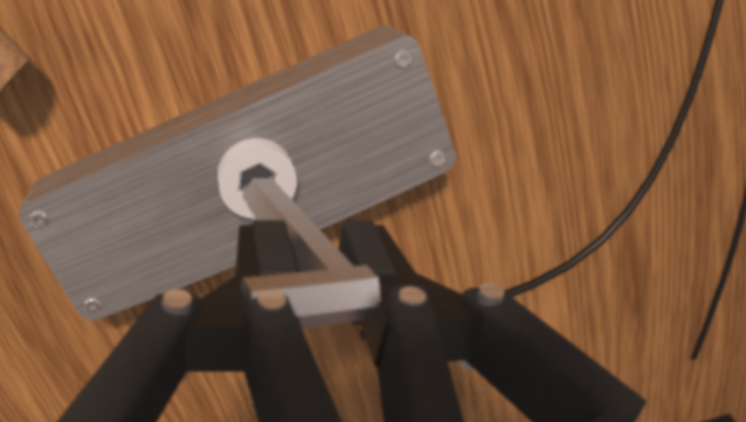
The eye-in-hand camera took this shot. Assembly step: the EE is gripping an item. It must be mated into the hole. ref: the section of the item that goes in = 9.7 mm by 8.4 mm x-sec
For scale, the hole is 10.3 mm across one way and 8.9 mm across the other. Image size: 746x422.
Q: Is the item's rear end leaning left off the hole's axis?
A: No
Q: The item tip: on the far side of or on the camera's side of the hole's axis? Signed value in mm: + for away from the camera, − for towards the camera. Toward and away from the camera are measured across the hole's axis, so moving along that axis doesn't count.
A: -1.8
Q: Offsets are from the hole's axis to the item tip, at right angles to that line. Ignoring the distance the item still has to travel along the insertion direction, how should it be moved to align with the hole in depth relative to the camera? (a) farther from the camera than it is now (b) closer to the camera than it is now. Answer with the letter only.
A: a
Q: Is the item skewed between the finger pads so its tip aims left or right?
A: Left
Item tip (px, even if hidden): (260, 193)
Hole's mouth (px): (258, 183)
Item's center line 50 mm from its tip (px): (342, 293)
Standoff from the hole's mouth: 10.6 mm
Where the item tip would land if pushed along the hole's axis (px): (256, 177)
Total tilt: 10.7°
